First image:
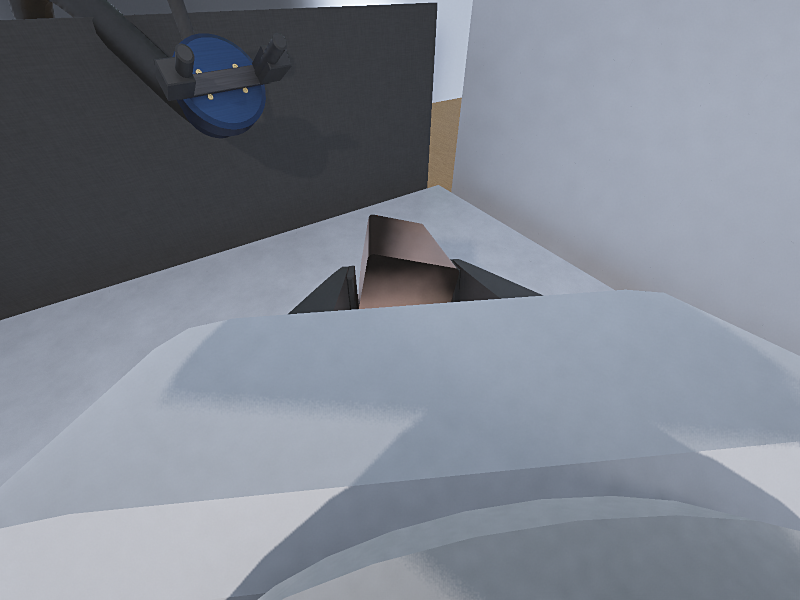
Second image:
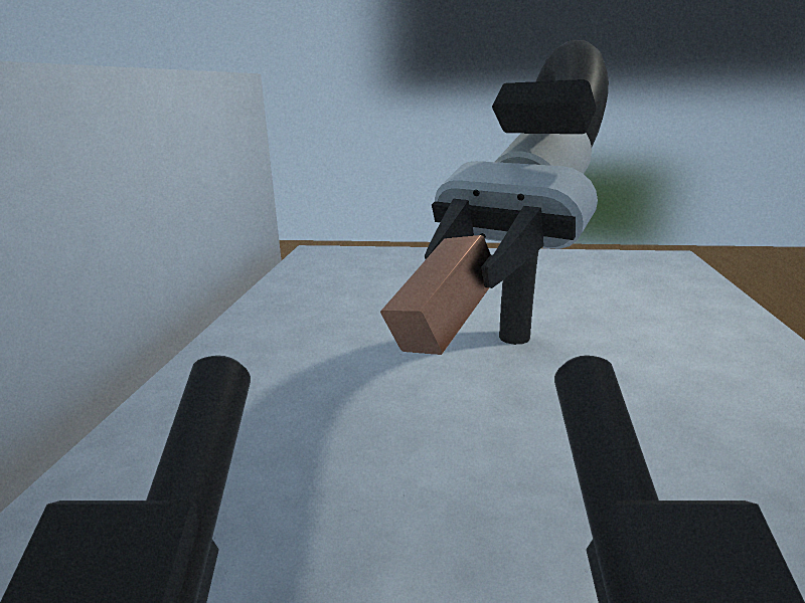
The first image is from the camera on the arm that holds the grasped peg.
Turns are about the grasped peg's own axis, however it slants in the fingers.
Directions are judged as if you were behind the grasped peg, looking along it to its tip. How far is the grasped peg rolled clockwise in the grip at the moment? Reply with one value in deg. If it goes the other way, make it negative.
14.0
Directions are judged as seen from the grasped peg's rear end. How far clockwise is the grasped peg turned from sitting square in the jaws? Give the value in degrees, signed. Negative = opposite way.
14.0
